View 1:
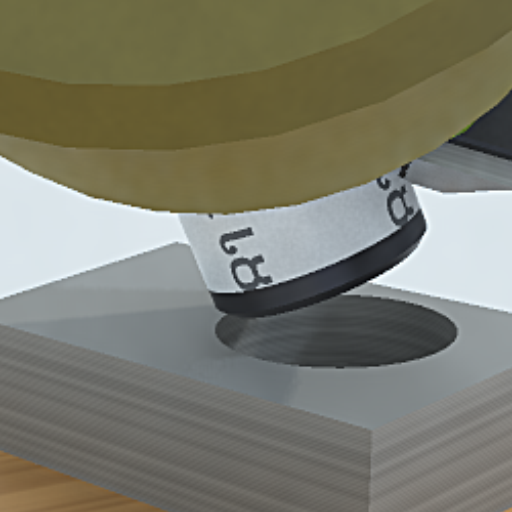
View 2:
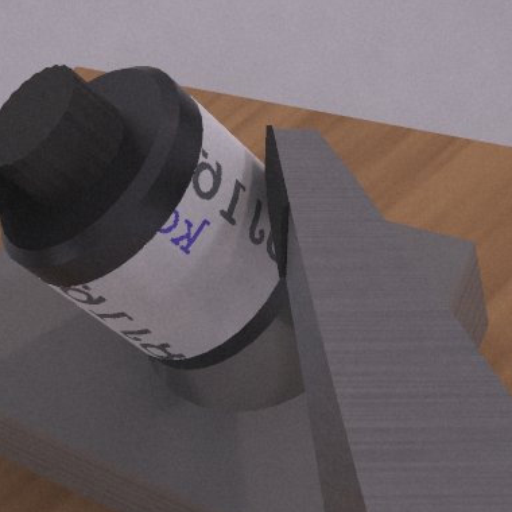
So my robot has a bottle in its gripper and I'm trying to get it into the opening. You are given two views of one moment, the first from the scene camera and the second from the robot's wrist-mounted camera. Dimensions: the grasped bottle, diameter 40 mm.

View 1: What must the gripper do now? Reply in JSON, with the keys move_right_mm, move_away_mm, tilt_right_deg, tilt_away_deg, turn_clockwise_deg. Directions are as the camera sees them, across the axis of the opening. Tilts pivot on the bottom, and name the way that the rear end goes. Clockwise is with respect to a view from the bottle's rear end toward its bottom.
{"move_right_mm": 2.3, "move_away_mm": -1.8, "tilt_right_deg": 22, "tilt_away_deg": -1, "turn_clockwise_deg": 0}
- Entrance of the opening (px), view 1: [334, 329]
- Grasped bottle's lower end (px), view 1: [322, 274]
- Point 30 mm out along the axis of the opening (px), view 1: [339, 169]
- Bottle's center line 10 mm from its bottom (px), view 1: [303, 225]
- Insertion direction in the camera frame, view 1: [0.08, 0.93, 0.37]
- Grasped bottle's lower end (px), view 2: [224, 272]
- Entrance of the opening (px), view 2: [250, 308]
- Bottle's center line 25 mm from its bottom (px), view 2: [139, 204]
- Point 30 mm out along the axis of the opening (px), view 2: [208, 207]
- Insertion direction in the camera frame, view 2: [0.27, 0.75, 0.60]
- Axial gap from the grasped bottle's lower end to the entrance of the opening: 9.9 mm
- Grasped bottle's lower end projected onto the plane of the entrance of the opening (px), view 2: [237, 304]
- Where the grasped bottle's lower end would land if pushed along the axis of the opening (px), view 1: [321, 325]
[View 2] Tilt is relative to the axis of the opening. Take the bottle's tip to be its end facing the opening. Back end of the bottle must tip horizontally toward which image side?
Right
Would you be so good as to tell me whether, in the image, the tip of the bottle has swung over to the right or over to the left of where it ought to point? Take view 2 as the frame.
It has swung 21.1° over to the right.
